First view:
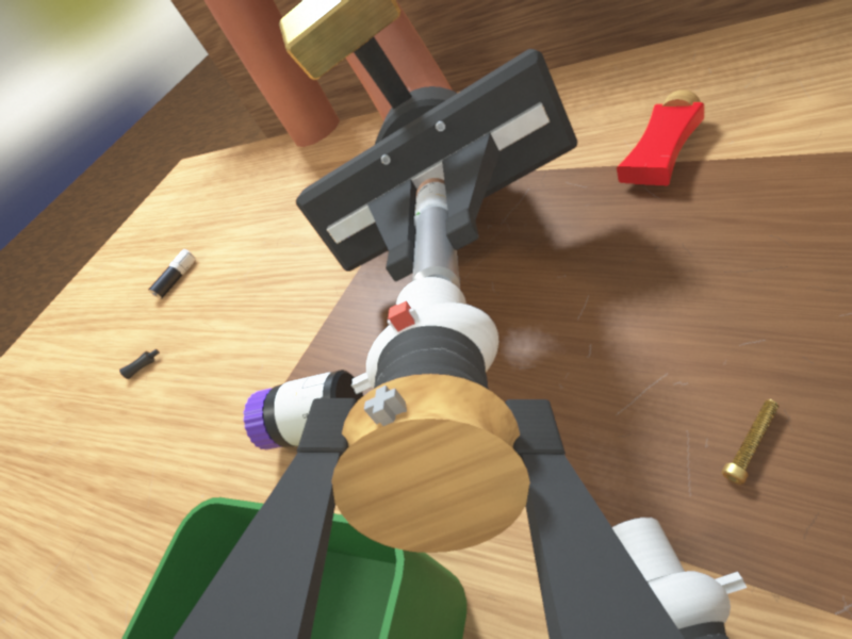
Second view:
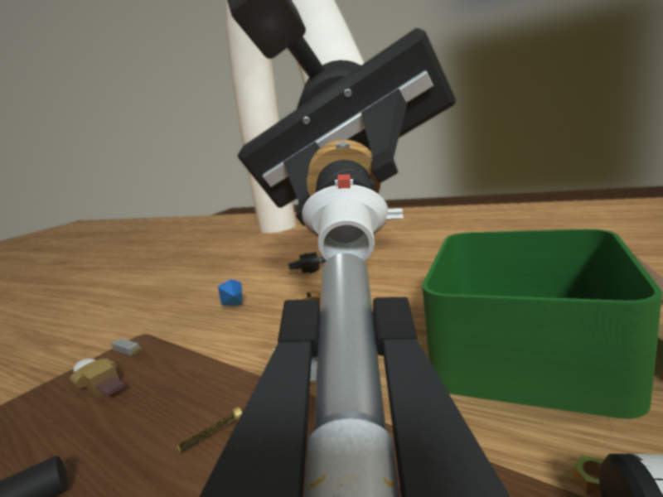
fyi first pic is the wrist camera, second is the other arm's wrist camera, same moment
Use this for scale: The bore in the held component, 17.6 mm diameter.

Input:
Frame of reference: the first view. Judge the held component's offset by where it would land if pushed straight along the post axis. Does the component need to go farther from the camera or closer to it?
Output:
Farther from the camera, by 1.0 mm.
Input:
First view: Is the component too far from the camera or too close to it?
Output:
Too close to the camera, by 1.0 mm.
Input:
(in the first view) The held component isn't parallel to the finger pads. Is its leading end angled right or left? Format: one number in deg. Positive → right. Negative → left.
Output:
0
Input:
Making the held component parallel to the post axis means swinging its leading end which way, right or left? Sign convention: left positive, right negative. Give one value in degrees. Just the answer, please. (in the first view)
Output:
0
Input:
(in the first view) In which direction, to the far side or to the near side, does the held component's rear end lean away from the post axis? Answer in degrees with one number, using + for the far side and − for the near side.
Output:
0
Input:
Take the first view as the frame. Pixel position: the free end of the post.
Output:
[436, 290]
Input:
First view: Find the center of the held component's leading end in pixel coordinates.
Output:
[431, 308]
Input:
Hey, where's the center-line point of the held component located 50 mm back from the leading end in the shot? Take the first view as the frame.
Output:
[430, 419]
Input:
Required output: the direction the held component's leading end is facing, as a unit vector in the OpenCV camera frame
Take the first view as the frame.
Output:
[0.01, -0.52, 0.85]
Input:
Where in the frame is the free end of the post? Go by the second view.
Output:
[344, 268]
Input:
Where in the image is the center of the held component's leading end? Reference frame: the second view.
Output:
[346, 244]
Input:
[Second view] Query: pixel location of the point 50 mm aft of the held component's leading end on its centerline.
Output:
[344, 190]
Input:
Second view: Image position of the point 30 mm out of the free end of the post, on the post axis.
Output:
[343, 227]
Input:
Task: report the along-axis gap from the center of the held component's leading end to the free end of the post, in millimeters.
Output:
13.4 mm
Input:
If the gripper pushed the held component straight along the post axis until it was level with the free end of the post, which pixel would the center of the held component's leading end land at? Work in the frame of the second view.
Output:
[347, 265]
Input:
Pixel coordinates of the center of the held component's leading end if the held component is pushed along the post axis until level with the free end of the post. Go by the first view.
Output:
[431, 288]
